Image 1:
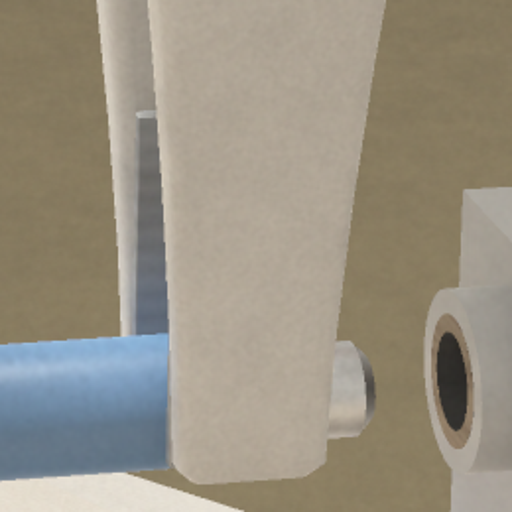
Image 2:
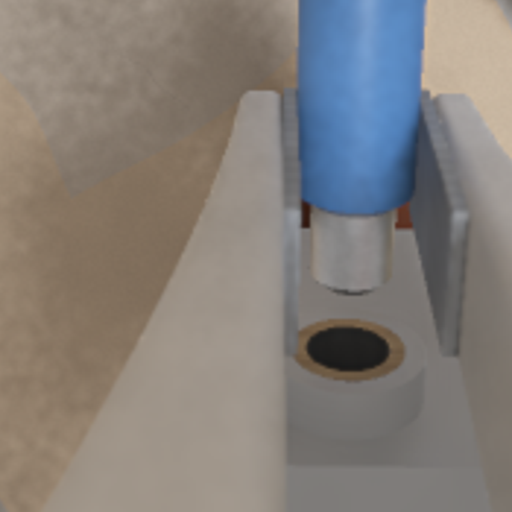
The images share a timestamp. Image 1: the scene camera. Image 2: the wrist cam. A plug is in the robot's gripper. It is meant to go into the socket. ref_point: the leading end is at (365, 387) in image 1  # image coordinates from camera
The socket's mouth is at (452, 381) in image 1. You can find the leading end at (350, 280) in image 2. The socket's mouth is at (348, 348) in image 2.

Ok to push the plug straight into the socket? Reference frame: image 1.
Yes. It's lined up and straight, so guide it straight in.
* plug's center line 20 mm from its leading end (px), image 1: (202, 398)
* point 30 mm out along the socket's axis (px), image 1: (208, 398)
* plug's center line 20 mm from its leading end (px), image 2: (356, 145)
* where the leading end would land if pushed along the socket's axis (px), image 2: (347, 348)
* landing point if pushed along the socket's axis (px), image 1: (452, 381)
